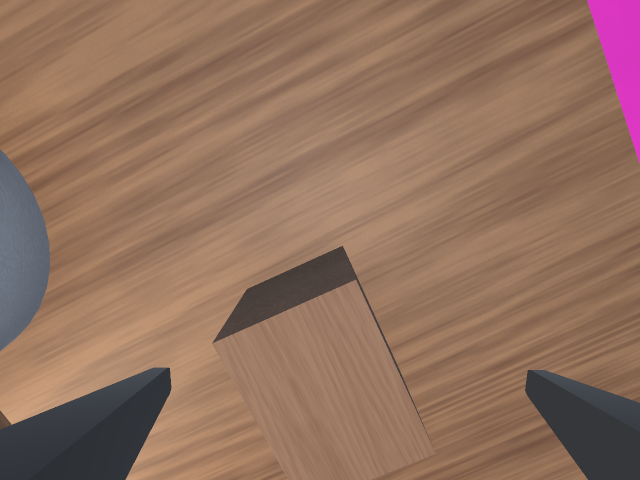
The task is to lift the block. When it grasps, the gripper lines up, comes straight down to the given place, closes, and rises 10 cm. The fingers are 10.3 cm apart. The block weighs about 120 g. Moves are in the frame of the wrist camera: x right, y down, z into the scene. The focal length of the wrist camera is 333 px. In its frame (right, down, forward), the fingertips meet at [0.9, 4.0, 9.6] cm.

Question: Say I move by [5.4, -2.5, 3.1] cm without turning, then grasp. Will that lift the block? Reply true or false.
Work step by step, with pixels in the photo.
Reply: Open fingertips: [348, 280] and [616, 282]
Their height above the table: 3.3 cm
Way in: a finger hits the block at [353, 309].
Answer: false

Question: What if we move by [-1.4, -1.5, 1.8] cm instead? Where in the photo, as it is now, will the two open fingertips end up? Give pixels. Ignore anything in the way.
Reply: [153, 312] and [454, 315]
